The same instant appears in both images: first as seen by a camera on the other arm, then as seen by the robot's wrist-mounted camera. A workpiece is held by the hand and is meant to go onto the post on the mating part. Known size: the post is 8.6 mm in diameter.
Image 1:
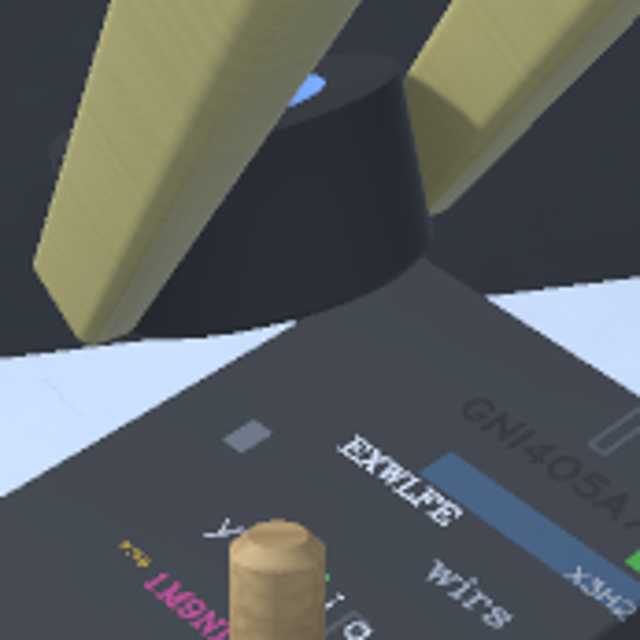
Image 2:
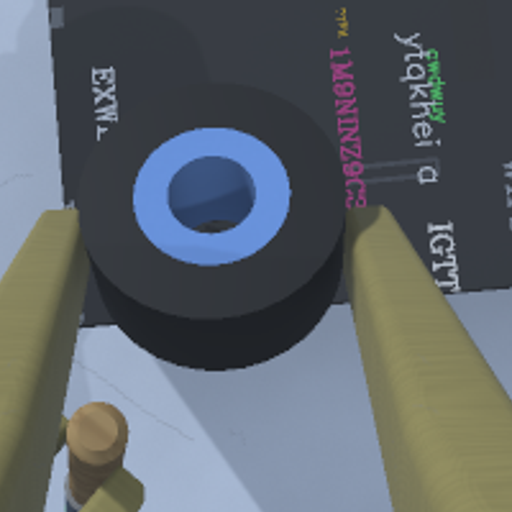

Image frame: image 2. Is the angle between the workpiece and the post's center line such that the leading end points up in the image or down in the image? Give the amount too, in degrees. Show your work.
Leading end at [218, 256]
10 mm back along its center line: [214, 220]
If it were straight, that would be at [226, 233]
The difference has a component of 12.8 px up in the image
At about 7.49 px/mm, that's 12.8 / 7.49 = 1.7 mm
Its rear end leans asin(1.7 / 10) = 10° that way, so its leading end points down in the image
Final answer: down, 10°

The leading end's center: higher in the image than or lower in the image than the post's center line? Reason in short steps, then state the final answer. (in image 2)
Leading end at [218, 256], post at [97, 430]
Gap along the axis ≈ 14.9 mm
Pushed straight on, it lands at [208, 285]
Its miss has a component of 147.6 px up in the image
Scale that way ≈ 7.04 px/mm
Offset = 147.6 / 7.04 = 21.0 mm
Final answer: higher

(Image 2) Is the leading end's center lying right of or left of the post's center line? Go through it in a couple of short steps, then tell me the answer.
Leading end at [218, 256], post at [97, 430]
Gap along the axis ≈ 14.9 mm
Pushed straight on, it lands at [208, 285]
Its miss has a component of 107.4 px right
Scale that way ≈ 7.09 px/mm
Offset = 107.4 / 7.09 = 15.1 mm
Final answer: right

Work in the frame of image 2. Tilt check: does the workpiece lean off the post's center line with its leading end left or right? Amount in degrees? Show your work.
Leading end at [218, 256]
10 mm back along its center line: [214, 220]
If it were straight, that would be at [226, 233]
The difference has a component of 11.8 px left
At about 7.81 px/mm, that's 11.8 / 7.81 = 1.5 mm
Its rear end leans asin(1.5 / 10) = 9° that way, so its leading end points right
Final answer: right, 9°
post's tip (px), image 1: [277, 534]
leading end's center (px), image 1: [264, 277]
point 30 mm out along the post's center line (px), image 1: [278, 202]
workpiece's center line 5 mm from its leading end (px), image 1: [252, 228]
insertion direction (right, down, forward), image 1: [0.00, 0.89, 0.46]
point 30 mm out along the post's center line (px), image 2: [101, 388]
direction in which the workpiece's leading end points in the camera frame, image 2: [0.05, 0.54, 0.84]
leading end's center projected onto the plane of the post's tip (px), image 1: [264, 419]
